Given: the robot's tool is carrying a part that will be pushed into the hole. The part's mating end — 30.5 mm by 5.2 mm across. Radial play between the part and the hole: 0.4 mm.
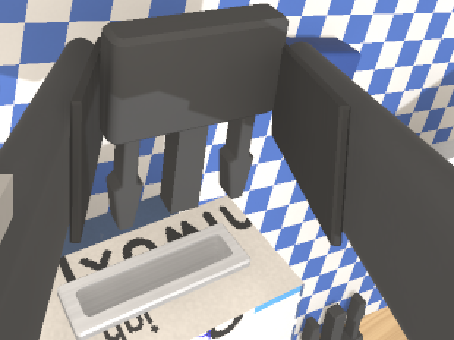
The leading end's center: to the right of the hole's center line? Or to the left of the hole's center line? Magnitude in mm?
Right, 3.1 mm
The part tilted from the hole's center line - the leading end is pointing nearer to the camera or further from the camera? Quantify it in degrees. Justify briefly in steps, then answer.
Leading end at (178, 203)
30 mm back along its center line: (193, 74)
If it were straight, that would be at (188, 75)
The difference has a component of 1.7 px further from the camera
At about 2.92 px/mm, that's 1.7 / 2.92 = 0.6 mm
Its rear end leans asin(0.6 / 30) = 1° that way, so its leading end points nearer to the camera
=> Nearer, 1°
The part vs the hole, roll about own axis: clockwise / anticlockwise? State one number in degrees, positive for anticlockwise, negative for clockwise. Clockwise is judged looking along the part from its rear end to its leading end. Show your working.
Across its leading end, its midline runs from (114, 220) to (236, 187)
Matched to the hole, that would run from (116, 224) to (234, 185)
So it's rolled about 4° clockwise
=> -4
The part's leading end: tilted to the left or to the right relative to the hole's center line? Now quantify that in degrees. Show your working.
Leading end at (178, 203)
30 mm back along its center line: (193, 74)
If it were straight, that would be at (188, 75)
The difference has a component of 4.8 px to the right
At about 5.53 px/mm, that's 4.8 / 5.53 = 0.9 mm
Its rear end leans asin(0.9 / 30) = 2° that way, so its leading end points to the left
=> Left, 2°
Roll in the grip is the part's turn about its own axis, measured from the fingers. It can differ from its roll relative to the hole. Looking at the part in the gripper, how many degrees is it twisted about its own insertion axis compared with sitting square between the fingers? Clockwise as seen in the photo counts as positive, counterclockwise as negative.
-24°
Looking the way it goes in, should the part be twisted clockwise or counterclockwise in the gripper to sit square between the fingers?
It should be twisted clockwise in the gripper.
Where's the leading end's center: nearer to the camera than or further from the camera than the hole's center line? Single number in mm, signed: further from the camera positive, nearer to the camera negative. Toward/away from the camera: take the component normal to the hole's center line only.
+10.7
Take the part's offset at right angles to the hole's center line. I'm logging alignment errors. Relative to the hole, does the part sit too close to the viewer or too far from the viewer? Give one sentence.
It sits too far from the viewer.
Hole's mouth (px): (157, 272)
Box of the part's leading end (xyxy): [109, 179, 243, 230]
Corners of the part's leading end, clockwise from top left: (109, 211), (230, 179), (243, 196), (119, 230)
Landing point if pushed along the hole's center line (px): (176, 230)
